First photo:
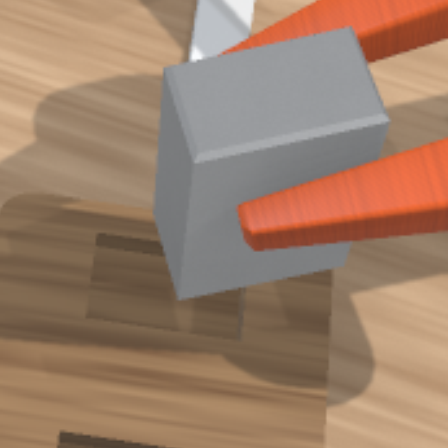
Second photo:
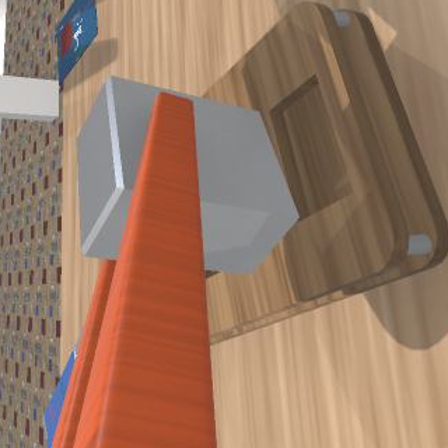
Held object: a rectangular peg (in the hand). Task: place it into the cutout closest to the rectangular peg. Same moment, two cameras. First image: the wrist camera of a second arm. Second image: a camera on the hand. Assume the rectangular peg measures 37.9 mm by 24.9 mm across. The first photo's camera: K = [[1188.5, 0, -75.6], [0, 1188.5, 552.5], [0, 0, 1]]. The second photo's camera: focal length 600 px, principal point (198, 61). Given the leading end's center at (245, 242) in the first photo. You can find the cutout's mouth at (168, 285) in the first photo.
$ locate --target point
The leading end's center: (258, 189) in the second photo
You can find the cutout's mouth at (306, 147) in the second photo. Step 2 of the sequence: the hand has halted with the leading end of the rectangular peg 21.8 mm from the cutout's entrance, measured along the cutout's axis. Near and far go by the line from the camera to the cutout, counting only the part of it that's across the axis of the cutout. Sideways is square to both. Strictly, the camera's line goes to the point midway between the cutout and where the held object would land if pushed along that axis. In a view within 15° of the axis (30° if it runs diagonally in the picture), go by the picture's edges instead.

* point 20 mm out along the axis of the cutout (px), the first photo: (185, 237)
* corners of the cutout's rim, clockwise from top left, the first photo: (97, 232), (248, 254), (241, 341), (85, 317)
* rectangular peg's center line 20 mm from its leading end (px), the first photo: (256, 186)
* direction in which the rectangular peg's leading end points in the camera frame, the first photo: [0.13, 0.38, 0.92]
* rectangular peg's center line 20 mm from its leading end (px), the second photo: (195, 178)
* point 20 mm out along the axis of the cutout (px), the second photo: (254, 144)
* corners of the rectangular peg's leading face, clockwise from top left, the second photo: (261, 118), (299, 217), (255, 268), (226, 168)
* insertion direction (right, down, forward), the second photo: [0.86, 0.11, 0.49]
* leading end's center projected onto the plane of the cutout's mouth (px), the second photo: (317, 190)
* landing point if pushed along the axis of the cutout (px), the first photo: (222, 295)
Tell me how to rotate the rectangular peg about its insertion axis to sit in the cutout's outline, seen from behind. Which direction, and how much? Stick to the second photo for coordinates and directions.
Clockwise, 18.4 degrees
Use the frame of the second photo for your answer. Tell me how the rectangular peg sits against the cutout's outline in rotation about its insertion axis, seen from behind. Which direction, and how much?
Counterclockwise, 18.4 degrees
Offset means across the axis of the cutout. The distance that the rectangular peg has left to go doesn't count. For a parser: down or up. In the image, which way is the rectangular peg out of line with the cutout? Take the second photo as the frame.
down
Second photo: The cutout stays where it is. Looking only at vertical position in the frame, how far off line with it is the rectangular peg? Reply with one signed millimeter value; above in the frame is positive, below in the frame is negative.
-12.7 mm
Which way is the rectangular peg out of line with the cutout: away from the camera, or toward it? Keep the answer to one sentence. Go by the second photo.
It is out of line toward the camera.
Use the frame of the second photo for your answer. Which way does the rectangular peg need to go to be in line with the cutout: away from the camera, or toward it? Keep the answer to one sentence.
It needs to go away from the camera.
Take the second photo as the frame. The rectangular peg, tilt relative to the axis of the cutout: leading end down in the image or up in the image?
down
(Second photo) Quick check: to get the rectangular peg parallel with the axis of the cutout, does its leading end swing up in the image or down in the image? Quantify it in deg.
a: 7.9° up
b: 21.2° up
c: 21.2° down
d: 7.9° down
a
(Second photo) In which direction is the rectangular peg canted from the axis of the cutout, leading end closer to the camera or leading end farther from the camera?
closer
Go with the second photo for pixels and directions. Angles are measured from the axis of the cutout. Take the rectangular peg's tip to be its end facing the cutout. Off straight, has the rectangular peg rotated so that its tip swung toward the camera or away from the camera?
Toward the camera
